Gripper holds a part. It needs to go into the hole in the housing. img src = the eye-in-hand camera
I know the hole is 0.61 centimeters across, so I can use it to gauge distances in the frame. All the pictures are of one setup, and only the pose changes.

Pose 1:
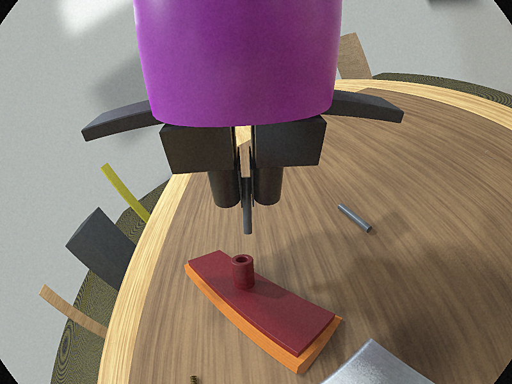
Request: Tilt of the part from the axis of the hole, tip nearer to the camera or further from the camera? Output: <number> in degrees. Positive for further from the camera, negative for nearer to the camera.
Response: +1.4

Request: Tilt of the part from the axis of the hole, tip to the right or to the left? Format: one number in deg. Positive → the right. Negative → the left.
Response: -1.9
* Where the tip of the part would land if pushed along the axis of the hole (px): [249, 253]
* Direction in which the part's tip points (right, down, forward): [0.02, 0.98, 0.20]

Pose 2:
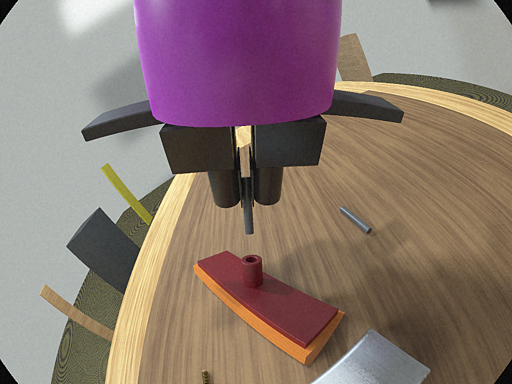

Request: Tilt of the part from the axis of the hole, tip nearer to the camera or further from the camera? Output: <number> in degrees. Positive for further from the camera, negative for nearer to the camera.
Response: 0.0

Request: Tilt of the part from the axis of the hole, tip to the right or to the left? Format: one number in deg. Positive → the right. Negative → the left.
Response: +0.1
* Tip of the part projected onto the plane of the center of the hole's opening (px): [251, 259]
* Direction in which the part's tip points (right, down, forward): [0.06, 0.98, 0.18]

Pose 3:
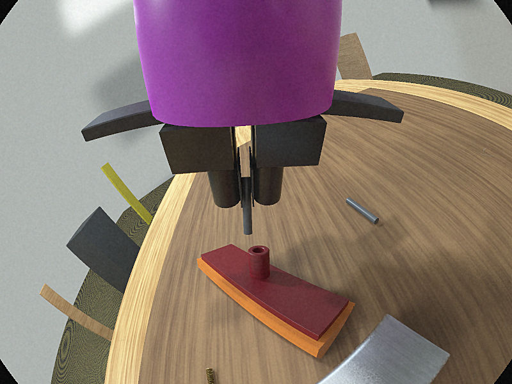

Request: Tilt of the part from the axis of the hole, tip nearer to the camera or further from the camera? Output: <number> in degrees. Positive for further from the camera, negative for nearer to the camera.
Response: -1.1

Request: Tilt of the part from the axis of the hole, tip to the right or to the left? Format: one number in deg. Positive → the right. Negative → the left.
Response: -1.8
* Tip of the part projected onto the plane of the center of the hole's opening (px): [249, 250]
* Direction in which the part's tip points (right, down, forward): [0.02, 0.99, 0.16]
